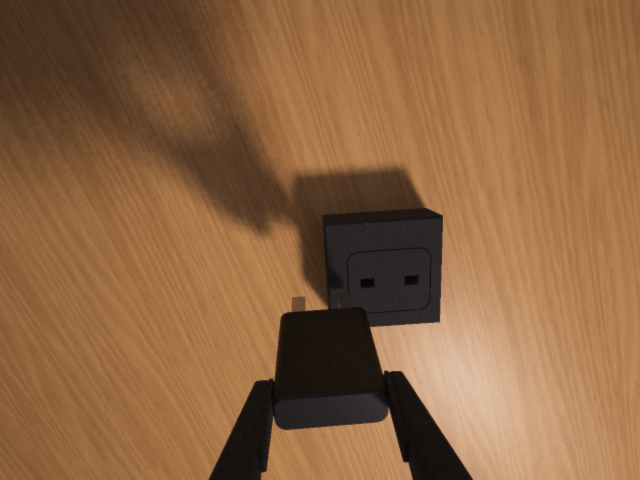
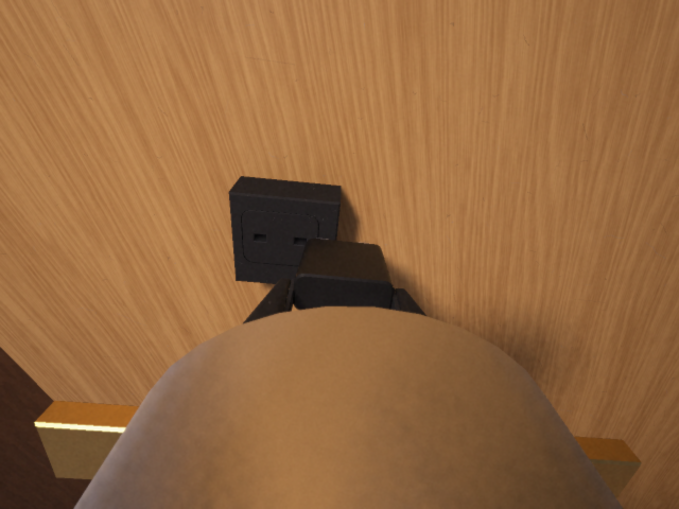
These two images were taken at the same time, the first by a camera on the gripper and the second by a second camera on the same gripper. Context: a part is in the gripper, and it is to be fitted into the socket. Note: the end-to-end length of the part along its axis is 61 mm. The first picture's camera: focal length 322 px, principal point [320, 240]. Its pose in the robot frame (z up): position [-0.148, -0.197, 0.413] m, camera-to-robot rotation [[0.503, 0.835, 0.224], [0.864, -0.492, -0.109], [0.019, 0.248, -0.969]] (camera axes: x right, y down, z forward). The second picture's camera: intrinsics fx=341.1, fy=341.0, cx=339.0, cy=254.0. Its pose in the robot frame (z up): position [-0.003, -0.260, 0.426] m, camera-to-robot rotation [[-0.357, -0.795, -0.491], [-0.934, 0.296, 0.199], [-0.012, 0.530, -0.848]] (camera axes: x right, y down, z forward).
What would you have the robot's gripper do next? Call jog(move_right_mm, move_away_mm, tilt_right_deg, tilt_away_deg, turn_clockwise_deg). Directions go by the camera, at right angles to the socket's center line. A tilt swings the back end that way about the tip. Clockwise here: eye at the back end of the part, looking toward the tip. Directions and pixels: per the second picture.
jog(-33.8, 7.1, 2, 11, 0)
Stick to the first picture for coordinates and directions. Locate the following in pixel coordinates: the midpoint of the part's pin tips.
[321, 297]
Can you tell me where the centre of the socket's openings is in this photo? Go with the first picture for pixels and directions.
[389, 281]
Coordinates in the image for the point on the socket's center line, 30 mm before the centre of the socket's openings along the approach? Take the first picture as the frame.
[405, 308]
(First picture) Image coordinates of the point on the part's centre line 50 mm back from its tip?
[328, 382]
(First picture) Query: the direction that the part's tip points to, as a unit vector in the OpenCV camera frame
[-0.05, -0.43, 0.90]
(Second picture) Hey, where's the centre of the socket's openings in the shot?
[280, 240]
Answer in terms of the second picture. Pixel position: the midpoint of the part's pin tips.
[342, 243]
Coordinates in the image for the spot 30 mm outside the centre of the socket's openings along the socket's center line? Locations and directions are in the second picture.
[270, 271]
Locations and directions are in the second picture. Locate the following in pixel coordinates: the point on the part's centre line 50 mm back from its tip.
[343, 284]
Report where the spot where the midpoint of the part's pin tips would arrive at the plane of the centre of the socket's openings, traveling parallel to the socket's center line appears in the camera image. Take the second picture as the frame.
[342, 239]
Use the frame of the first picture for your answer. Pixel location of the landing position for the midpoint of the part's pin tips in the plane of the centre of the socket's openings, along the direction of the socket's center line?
[321, 293]
